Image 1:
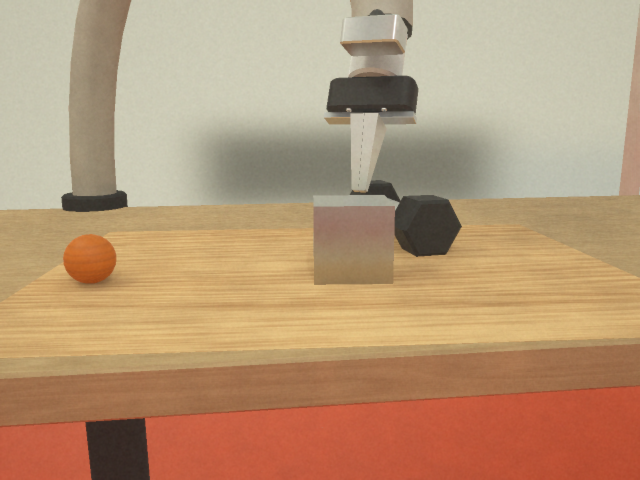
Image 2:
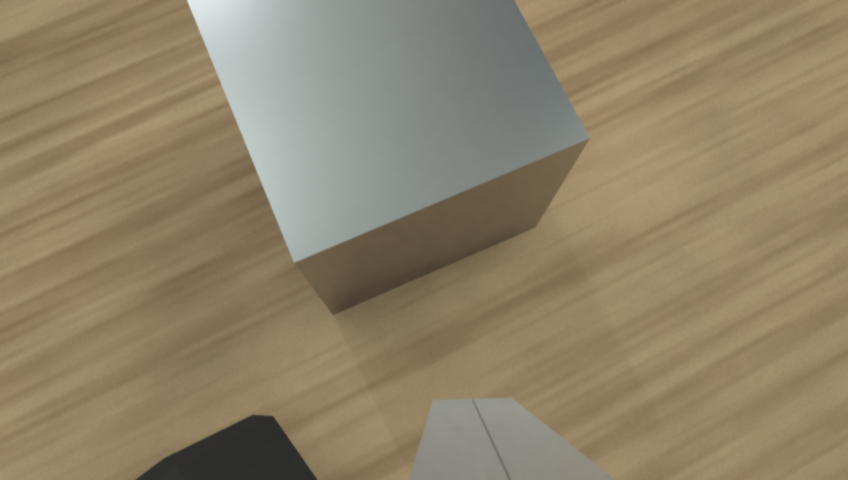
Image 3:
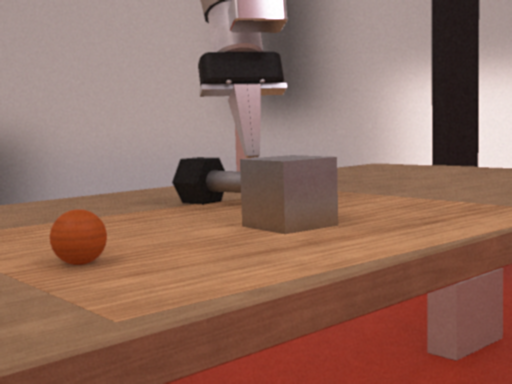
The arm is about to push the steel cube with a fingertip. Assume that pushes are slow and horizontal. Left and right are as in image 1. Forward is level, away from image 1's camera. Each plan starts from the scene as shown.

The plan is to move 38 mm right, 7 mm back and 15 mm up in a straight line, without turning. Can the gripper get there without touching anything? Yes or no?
Yes

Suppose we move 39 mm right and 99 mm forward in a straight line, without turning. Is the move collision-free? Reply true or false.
true

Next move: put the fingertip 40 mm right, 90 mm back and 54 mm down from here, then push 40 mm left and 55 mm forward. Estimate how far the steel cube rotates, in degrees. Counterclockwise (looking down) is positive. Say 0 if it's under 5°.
28

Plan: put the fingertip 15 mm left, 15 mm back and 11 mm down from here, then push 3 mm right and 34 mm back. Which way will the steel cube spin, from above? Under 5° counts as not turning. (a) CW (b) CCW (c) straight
c
